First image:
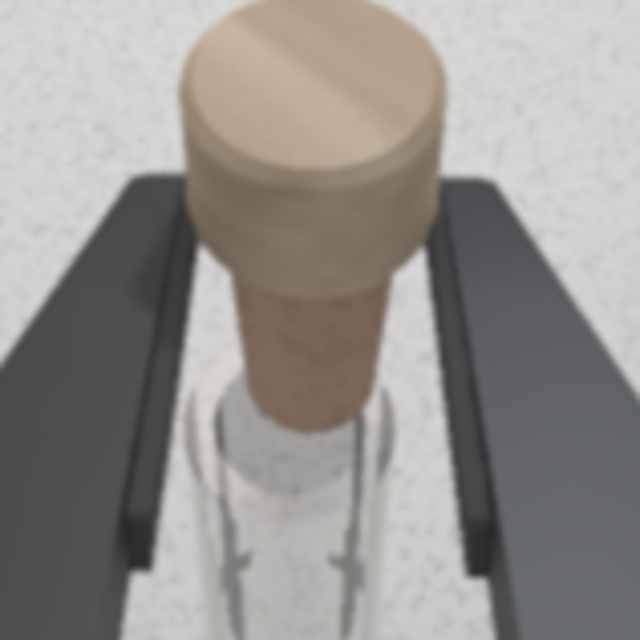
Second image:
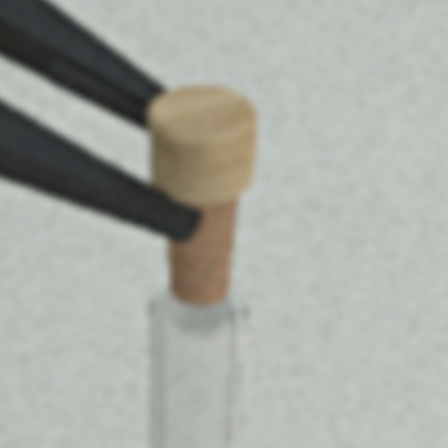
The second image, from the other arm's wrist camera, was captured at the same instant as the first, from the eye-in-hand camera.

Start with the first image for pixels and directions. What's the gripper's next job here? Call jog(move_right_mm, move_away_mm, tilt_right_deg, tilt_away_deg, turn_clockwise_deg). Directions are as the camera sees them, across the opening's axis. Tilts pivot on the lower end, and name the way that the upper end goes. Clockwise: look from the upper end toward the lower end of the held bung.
jog(-1.9, -0.7, 0, 0, 0)

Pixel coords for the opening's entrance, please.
(289, 421)

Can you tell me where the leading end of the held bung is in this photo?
(310, 374)

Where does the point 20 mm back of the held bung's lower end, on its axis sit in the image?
(311, 240)

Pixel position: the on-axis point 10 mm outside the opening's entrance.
(289, 362)

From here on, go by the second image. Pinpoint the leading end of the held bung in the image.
(199, 287)

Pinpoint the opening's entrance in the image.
(198, 309)

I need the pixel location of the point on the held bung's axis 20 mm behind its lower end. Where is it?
(201, 202)

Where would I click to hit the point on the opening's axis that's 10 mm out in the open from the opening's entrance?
(199, 268)

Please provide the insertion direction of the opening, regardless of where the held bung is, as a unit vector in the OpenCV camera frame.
[0.01, 0.78, 0.62]

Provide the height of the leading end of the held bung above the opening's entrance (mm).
7

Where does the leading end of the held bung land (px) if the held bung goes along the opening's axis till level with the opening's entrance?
(198, 315)

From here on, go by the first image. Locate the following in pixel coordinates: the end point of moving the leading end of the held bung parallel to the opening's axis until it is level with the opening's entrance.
(310, 415)
